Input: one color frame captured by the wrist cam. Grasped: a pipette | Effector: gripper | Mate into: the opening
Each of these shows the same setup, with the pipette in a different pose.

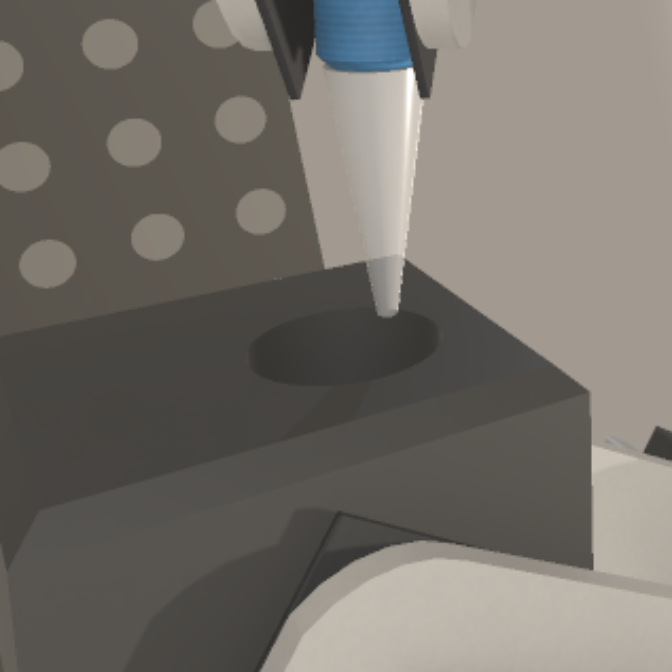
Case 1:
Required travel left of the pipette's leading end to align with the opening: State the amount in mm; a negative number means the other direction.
3.7
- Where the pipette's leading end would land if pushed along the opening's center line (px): (389, 339)

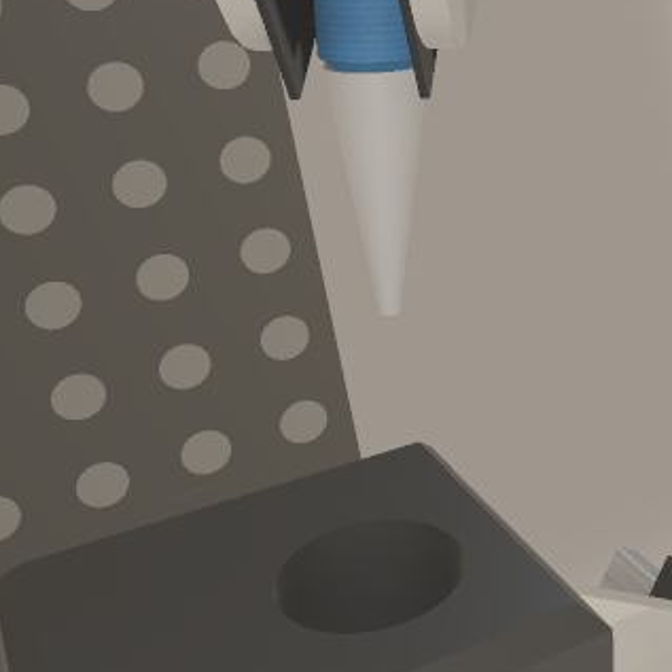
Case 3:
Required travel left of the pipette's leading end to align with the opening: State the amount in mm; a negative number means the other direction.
2.7
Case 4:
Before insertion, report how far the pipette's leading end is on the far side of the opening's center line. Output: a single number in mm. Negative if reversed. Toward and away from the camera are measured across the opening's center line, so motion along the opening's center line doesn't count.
2.4
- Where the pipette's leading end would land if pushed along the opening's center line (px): (401, 551)

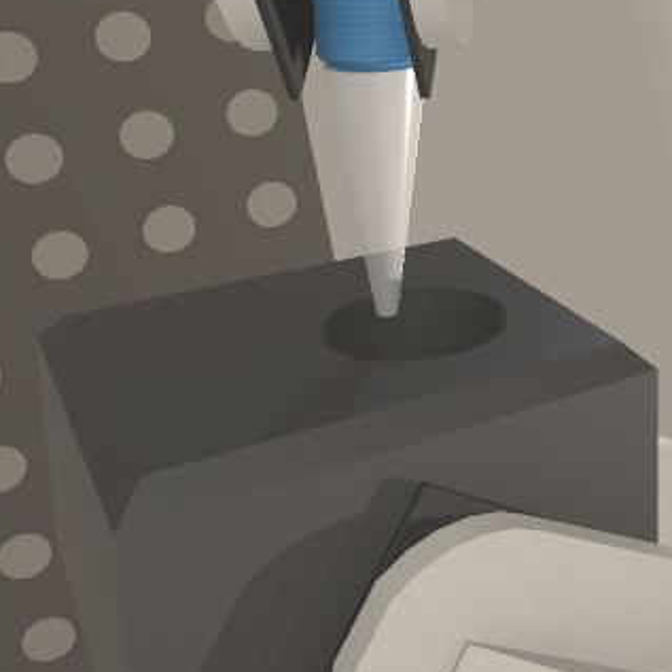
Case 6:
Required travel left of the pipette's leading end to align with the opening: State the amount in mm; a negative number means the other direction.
-2.4
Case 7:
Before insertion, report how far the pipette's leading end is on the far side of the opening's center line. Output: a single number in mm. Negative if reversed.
-0.9
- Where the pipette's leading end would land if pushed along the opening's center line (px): (388, 328)

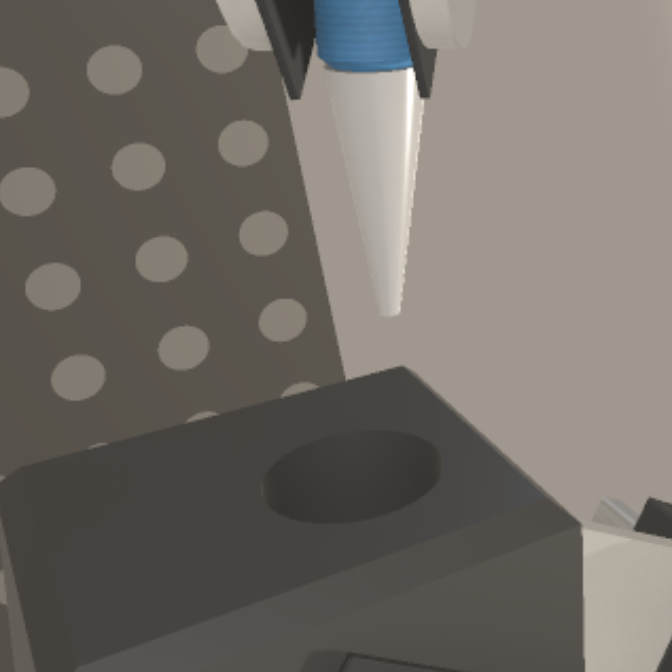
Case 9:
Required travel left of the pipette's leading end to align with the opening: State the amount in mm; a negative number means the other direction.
3.9
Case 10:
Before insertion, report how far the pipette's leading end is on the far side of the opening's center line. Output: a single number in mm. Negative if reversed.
-4.7
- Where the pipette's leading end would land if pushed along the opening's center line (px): (398, 493)

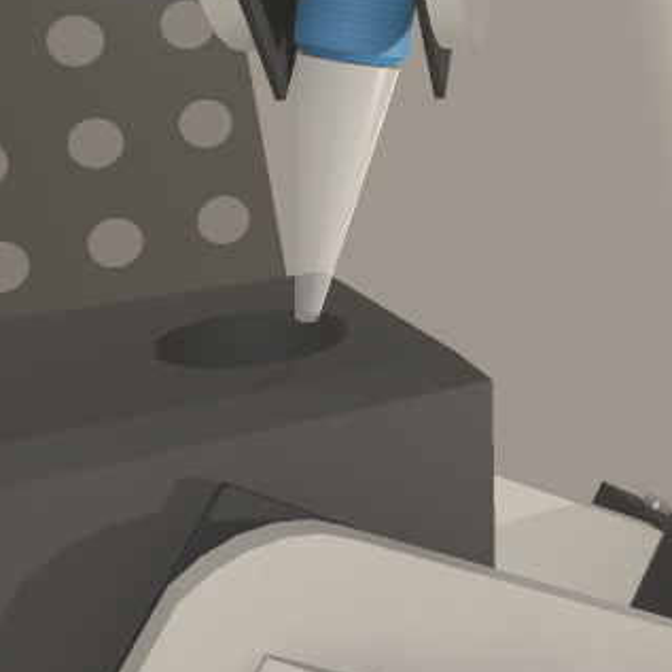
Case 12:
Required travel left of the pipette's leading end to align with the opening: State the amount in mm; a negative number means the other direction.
4.4
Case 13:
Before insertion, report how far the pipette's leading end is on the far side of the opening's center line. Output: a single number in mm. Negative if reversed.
-5.3
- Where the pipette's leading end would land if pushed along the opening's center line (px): (307, 349)

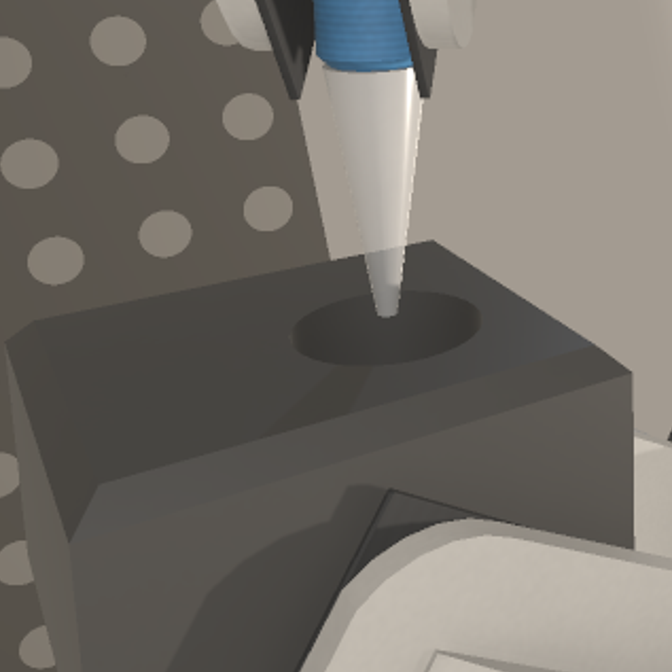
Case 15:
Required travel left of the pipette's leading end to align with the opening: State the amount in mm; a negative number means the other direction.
0.0
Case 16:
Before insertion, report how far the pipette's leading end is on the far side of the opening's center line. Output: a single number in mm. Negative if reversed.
0.0
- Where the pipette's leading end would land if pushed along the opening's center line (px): (387, 325)

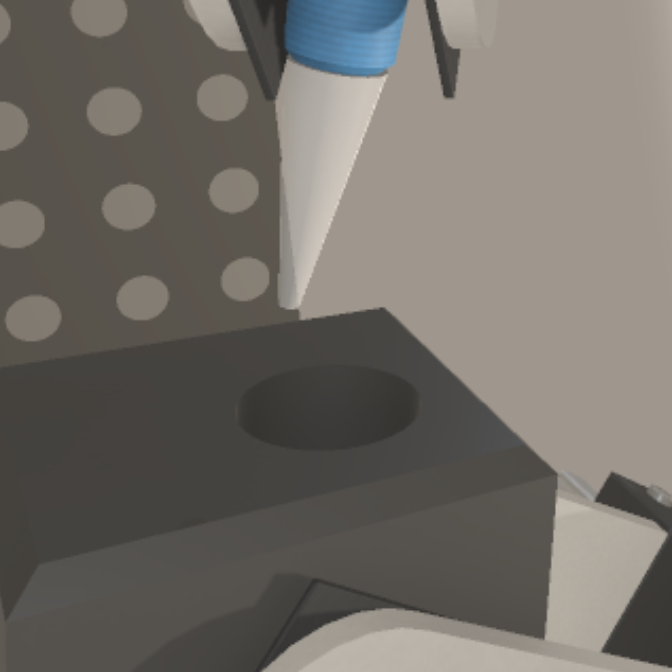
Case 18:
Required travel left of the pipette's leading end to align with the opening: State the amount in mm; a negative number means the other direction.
-3.9
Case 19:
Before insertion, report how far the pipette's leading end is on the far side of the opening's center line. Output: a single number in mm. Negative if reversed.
-2.2
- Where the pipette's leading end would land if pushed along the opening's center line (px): (285, 418)

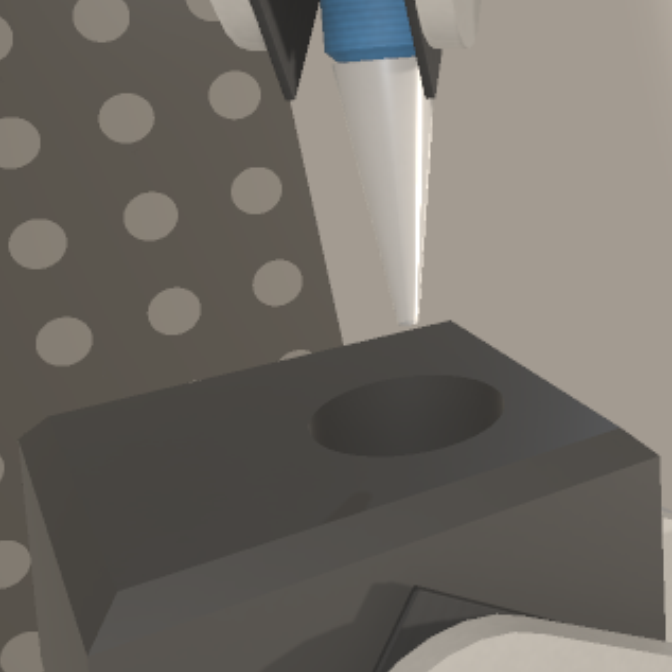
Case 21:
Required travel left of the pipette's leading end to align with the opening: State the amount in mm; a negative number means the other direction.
0.4
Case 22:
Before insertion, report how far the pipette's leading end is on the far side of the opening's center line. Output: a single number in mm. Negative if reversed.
-1.7
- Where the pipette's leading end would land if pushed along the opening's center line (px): (414, 419)
